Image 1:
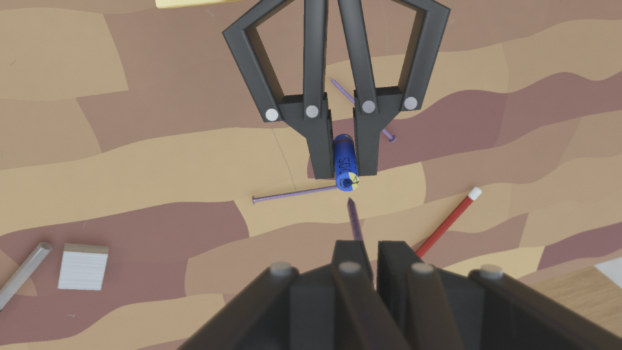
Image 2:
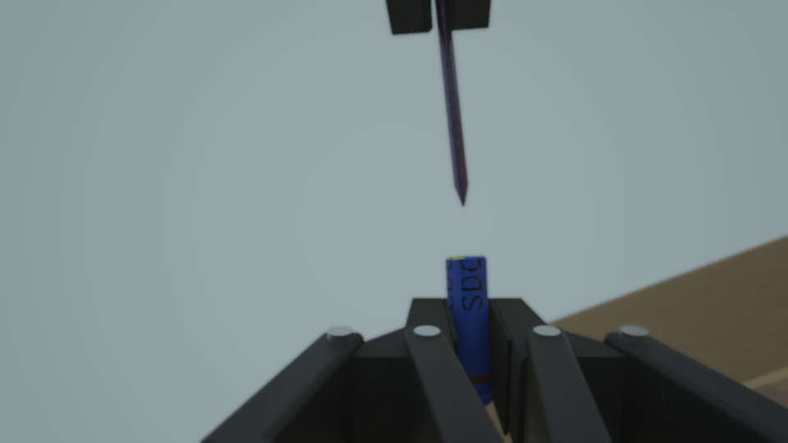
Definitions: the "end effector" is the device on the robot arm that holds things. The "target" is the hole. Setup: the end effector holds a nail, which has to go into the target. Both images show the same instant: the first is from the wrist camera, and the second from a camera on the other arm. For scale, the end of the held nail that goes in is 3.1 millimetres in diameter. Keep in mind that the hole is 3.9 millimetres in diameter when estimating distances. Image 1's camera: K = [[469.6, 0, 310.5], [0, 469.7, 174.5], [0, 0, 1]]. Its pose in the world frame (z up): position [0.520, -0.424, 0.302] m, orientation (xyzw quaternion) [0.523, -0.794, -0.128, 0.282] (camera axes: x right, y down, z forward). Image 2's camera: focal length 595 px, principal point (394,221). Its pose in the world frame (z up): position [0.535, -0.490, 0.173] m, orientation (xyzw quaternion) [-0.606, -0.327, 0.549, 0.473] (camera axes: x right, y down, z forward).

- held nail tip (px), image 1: (349,197)
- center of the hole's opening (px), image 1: (347,182)
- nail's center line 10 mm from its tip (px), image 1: (353,214)
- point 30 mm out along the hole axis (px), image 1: (352,235)
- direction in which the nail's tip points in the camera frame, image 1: [-0.05, -0.54, 0.84]
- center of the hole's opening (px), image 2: (465,256)
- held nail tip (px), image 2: (463,206)
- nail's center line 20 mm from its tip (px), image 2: (453,113)
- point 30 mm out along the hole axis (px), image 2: (460,117)
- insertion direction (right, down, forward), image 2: [0.04, 1.00, -0.03]
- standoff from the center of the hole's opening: 10.7 mm
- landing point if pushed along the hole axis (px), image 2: (465,256)
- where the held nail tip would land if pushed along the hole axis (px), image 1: (347,180)
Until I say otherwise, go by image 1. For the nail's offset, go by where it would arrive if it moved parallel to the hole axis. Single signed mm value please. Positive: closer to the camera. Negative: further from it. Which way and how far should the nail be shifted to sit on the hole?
-1.0
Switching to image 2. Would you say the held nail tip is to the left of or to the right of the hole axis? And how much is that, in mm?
0.1 mm left
